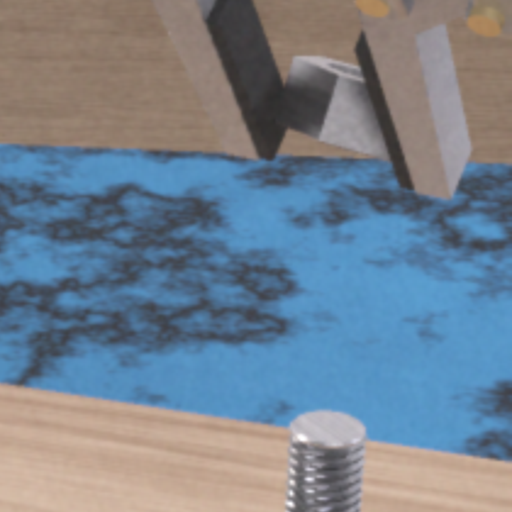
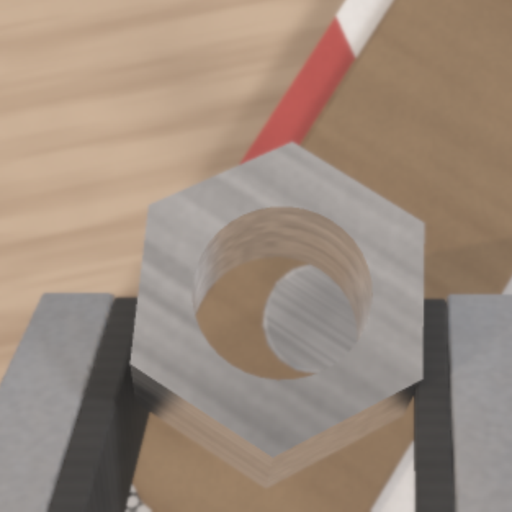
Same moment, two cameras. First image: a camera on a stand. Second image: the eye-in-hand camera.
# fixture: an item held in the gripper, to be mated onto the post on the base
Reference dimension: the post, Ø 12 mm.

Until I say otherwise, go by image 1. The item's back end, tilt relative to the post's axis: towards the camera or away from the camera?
Away

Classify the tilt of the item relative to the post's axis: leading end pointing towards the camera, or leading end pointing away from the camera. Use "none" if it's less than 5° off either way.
Towards

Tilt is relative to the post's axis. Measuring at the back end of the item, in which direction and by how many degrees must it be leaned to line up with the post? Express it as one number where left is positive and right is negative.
+13.7°

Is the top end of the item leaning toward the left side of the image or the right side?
Right side

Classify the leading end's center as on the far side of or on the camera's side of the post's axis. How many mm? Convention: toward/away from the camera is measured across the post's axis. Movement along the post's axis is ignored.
0.6 mm to the camera's side

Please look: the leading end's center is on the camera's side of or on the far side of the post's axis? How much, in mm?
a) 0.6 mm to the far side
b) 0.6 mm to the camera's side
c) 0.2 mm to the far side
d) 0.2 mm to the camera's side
b
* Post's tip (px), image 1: [328, 427]
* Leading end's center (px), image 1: [345, 141]
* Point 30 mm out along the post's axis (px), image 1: [340, 249]
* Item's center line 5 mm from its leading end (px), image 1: [356, 109]
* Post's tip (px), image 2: [316, 318]
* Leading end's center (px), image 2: [275, 335]
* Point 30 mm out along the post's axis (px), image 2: [294, 322]
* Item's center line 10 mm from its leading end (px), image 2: [282, 291]
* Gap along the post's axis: 47.7 mm
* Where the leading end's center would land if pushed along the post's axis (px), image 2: [316, 324]
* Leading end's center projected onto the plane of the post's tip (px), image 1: [326, 428]

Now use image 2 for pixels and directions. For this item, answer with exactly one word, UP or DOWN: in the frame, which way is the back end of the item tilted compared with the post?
UP
